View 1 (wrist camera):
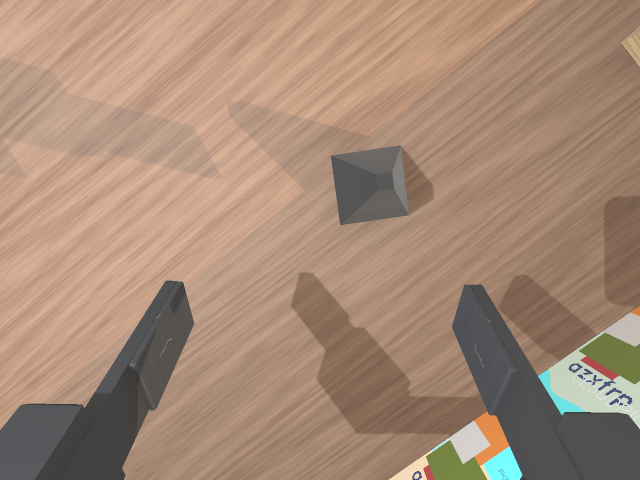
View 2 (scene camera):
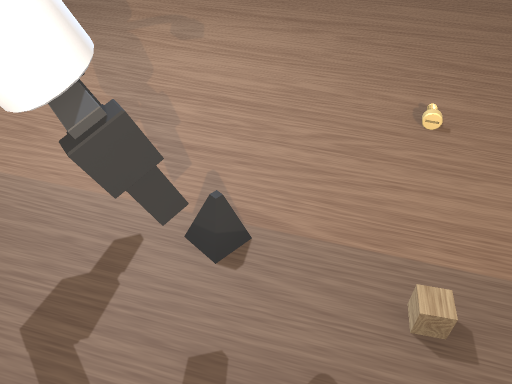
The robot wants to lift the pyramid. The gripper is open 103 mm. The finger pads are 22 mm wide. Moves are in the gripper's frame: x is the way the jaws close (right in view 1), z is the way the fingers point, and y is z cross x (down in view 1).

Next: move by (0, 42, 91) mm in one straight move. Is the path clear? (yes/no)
no

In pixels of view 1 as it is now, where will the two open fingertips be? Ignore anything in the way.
(247, 257) and (399, 259)

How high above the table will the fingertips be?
-23 mm

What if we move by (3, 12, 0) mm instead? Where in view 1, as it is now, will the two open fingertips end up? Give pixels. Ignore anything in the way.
(203, 325) and (458, 328)

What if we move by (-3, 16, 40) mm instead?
(215, 271) and (418, 274)

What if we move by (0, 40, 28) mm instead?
(223, 323) and (422, 325)
